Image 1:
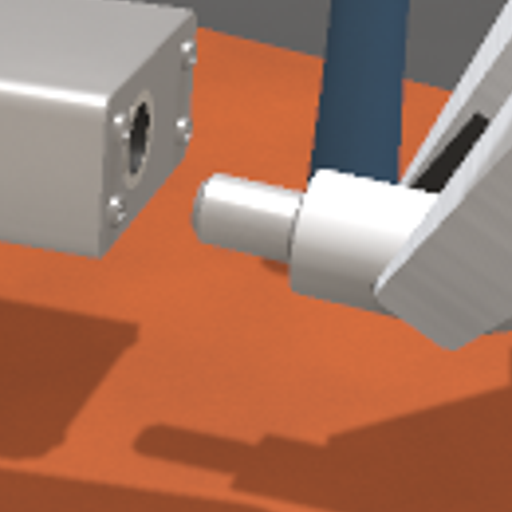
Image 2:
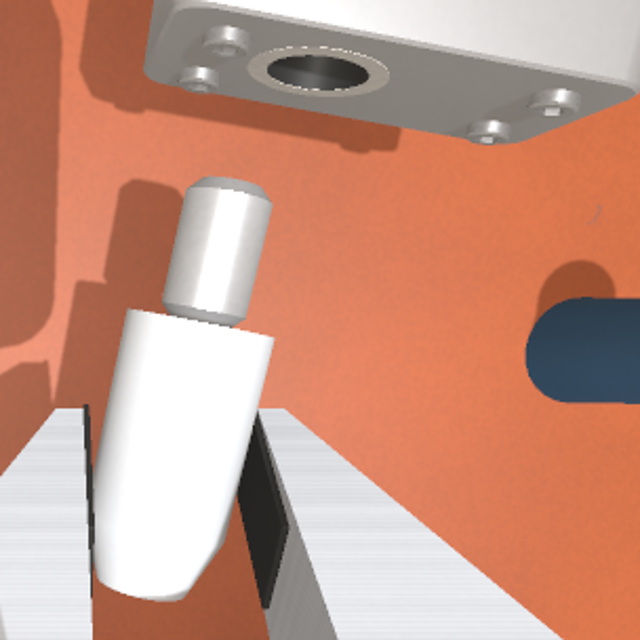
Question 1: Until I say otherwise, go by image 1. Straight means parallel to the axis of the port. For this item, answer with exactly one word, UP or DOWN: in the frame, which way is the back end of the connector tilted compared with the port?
DOWN
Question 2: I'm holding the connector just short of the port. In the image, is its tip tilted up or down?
Up
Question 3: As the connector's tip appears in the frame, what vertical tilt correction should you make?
Tip tilted down
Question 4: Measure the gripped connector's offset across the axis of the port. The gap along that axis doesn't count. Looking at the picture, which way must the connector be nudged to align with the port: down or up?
Up
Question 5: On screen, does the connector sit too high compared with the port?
No
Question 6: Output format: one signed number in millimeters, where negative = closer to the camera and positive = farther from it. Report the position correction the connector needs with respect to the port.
2.4
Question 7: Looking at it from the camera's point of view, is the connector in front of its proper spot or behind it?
front
